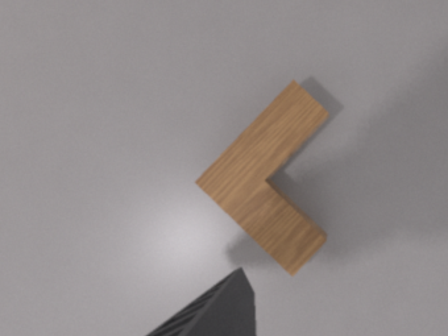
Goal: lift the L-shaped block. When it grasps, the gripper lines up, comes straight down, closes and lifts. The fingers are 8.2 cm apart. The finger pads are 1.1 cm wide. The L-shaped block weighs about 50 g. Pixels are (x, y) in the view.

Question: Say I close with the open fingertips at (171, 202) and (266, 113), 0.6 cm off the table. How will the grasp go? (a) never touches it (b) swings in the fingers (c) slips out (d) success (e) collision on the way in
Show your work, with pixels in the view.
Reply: Way in: a finger hits the L-shaped block at (271, 114).
Answer: e
